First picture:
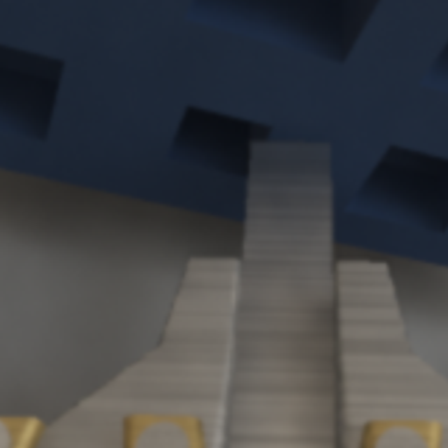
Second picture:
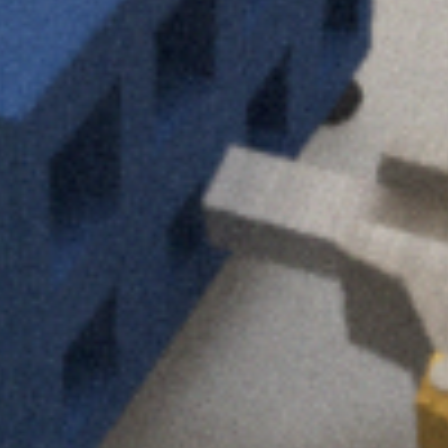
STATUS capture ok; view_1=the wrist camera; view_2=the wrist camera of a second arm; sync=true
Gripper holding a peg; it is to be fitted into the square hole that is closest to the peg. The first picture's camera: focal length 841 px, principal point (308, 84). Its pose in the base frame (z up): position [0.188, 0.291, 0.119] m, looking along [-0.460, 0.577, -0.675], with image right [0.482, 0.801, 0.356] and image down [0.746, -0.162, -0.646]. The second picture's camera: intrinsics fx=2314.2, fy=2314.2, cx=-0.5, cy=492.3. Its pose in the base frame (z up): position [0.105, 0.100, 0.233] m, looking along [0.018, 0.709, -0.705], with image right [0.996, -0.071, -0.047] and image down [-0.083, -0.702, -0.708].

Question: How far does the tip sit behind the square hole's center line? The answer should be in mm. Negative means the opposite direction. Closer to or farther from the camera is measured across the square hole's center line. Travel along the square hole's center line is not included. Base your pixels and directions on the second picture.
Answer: 7.5
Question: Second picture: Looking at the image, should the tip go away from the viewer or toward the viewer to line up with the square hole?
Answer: toward
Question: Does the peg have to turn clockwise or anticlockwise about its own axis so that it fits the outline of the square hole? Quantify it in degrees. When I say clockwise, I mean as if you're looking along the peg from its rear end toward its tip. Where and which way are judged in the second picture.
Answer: clockwise, 19.0 degrees
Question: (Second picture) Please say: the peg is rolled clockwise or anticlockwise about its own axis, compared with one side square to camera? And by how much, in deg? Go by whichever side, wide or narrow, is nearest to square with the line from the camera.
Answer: Hard to tell from this view: probably between 52.0 degrees clockwise and 24.0 degrees clockwise. I'd look again from closer, or from another side.
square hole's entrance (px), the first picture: (218, 143)
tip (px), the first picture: (290, 166)
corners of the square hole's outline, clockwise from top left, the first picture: (187, 105), (273, 126), (246, 177), (165, 158)
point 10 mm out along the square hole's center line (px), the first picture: (211, 206)
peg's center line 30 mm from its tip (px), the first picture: (284, 386)
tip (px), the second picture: (220, 195)
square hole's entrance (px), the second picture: (184, 235)
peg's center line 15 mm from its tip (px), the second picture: (322, 223)
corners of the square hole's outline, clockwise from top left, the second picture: (201, 179), (200, 244), (166, 292), (166, 226)
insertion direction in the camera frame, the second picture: [-0.89, -0.30, 0.36]
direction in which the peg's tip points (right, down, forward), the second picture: [-0.89, -0.30, 0.36]
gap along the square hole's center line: 1.0 mm
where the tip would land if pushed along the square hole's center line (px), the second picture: (213, 193)
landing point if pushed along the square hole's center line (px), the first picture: (290, 160)
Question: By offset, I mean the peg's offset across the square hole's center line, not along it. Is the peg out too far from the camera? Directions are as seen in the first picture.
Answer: Yes
